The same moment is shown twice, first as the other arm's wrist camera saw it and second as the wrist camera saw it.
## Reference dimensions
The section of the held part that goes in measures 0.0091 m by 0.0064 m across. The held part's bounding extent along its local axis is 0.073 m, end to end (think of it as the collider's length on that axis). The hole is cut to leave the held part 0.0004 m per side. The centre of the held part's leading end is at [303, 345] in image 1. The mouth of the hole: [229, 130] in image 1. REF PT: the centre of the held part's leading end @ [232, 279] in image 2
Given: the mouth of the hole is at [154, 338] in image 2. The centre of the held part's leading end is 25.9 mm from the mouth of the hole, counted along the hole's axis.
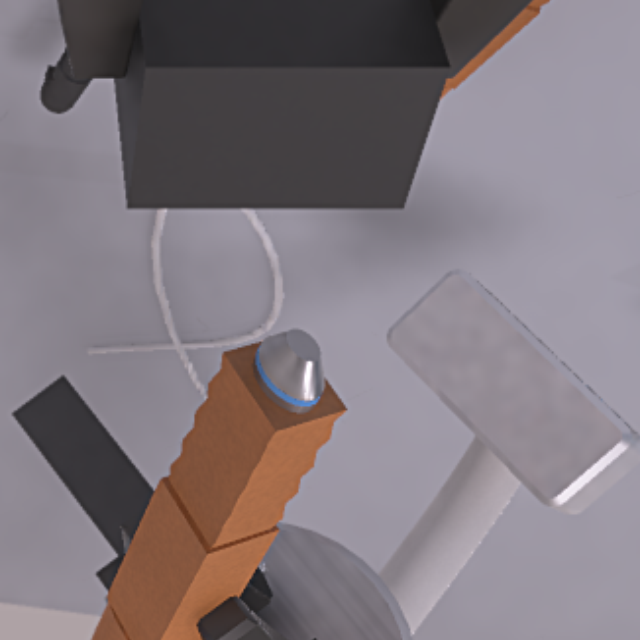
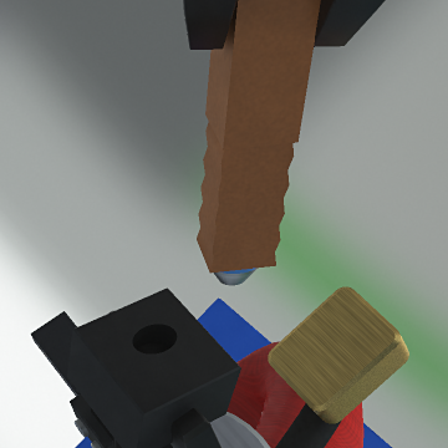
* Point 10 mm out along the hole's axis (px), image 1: [214, 208]
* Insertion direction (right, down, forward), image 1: [0.00, -0.60, -0.80]
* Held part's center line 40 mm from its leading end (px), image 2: [257, 71]
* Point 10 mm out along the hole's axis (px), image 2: [162, 305]
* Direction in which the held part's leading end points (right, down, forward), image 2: [0.02, 0.75, 0.66]
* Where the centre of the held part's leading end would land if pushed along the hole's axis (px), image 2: [205, 370]
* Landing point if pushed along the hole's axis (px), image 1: [357, 159]

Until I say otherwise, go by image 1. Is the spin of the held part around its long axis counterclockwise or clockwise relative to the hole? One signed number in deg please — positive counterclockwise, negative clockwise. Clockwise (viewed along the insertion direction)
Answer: -25

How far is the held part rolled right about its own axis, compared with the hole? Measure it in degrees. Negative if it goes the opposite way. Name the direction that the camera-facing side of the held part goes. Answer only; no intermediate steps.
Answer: 25

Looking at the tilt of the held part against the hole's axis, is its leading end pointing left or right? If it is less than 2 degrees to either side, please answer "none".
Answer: Right

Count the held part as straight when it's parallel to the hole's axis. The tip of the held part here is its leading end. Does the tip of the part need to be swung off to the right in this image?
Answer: No.

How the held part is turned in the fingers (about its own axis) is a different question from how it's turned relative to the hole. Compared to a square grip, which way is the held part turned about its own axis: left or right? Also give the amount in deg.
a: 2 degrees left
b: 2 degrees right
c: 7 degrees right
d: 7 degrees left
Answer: d

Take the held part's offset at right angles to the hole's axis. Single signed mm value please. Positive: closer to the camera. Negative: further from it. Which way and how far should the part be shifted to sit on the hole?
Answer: -0.7

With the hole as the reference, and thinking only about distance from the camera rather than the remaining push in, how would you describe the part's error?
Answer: Closer to the camera than the target

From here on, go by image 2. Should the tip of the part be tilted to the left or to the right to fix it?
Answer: The tip should be tilted to the left.
